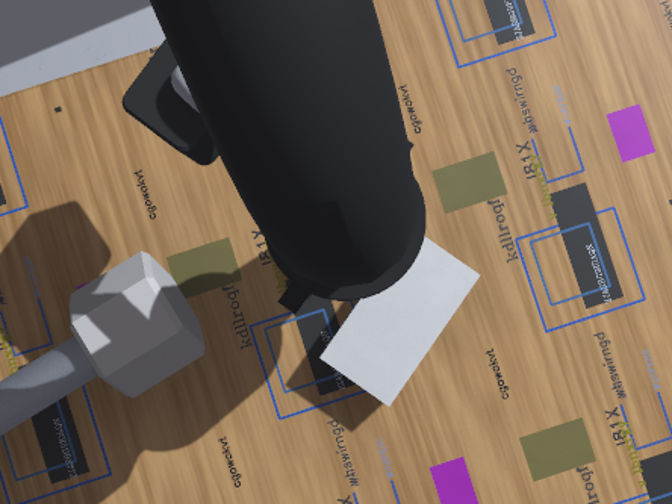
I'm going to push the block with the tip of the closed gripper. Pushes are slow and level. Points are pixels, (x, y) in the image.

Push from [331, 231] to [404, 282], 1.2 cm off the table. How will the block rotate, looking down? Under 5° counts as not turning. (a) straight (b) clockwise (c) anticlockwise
b

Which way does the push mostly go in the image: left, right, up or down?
right
